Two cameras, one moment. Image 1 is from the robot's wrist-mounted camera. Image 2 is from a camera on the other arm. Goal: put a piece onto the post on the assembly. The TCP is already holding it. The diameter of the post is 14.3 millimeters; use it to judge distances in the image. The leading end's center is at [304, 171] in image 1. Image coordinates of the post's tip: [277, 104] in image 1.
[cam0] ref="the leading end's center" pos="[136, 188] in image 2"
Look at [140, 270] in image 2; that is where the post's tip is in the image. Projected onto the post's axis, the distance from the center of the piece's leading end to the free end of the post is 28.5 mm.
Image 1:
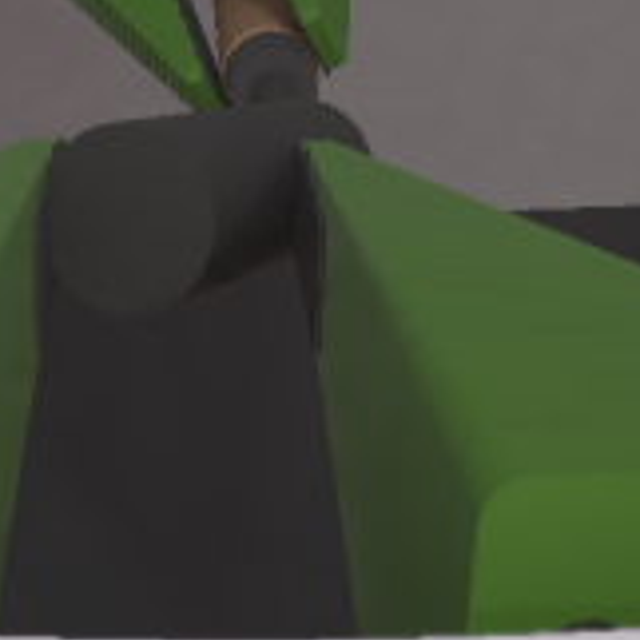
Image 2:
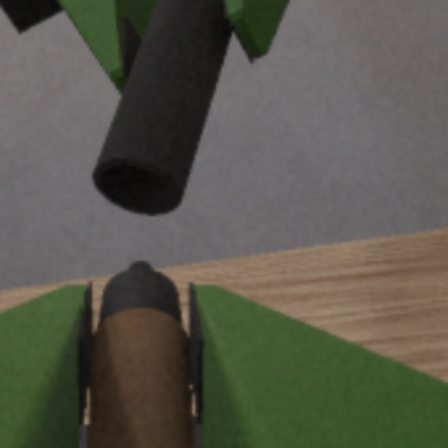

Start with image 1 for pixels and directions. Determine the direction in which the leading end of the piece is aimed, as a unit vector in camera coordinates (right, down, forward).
[0.39, -0.05, 0.92]
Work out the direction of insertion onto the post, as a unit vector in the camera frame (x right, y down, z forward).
[0.00, -0.25, 0.97]
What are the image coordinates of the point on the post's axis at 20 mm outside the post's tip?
[286, 141]
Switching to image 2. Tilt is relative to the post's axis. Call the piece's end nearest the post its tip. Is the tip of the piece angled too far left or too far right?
Too far left
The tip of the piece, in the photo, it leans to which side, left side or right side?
left
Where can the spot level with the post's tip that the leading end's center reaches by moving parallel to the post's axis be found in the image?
[136, 280]
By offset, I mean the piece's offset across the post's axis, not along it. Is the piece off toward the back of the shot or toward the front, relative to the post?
Toward the back
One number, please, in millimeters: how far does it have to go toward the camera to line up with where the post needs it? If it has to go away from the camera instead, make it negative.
+2 mm
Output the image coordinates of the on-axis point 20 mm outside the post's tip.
[140, 204]
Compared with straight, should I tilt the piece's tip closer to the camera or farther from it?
Closer to the camera.
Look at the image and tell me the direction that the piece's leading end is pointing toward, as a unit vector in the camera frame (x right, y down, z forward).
[-0.26, 0.82, -0.51]
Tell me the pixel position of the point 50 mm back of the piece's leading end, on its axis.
[195, 15]
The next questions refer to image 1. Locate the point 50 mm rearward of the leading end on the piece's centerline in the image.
[135, 216]
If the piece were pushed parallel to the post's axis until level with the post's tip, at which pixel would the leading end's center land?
[289, 115]
